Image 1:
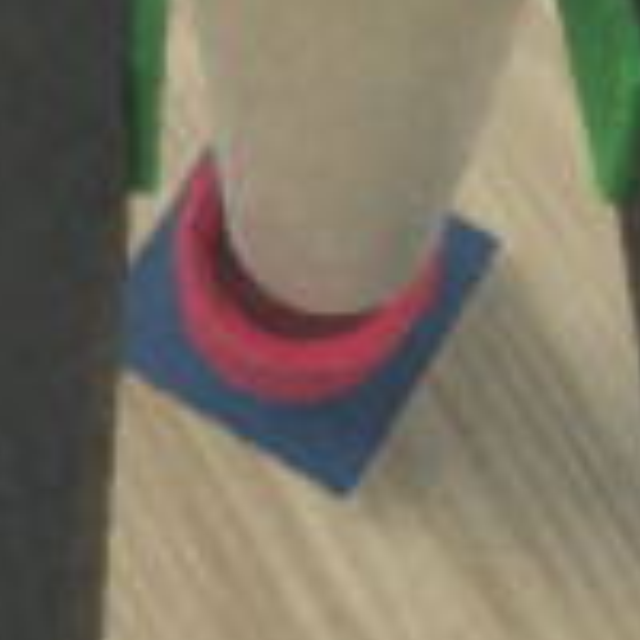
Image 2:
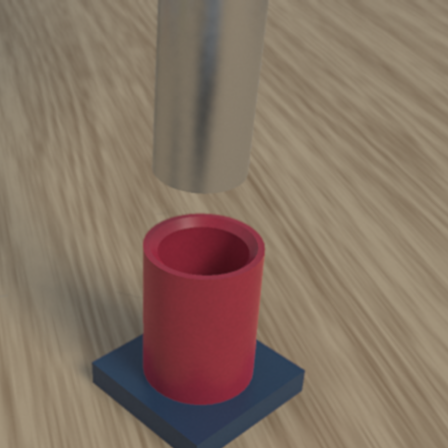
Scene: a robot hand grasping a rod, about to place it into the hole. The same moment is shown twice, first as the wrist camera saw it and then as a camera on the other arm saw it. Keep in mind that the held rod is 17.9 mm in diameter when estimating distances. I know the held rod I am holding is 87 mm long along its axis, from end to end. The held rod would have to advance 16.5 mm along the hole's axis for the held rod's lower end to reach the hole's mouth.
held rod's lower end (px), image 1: [335, 208]
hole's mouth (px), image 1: [308, 242]
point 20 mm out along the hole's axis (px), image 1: [320, 200]
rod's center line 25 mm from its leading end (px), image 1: [343, 131]
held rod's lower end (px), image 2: [199, 168]
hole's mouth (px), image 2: [203, 244]
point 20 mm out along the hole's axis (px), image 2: [208, 152]
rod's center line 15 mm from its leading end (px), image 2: [205, 93]
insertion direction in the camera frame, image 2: [-0.01, 0.81, 0.58]
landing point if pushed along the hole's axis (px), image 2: [196, 243]
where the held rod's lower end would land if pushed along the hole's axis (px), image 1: [324, 242]

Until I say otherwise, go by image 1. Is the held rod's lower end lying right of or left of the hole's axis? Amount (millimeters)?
1.4 mm right

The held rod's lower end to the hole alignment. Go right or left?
left

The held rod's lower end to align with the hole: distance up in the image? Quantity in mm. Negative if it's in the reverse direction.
0.0

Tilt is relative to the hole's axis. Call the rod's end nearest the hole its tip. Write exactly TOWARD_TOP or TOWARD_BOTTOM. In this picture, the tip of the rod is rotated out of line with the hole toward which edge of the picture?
TOWARD_BOTTOM

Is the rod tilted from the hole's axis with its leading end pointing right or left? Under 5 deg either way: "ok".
ok

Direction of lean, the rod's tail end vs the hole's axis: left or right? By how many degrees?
2.2 deg left
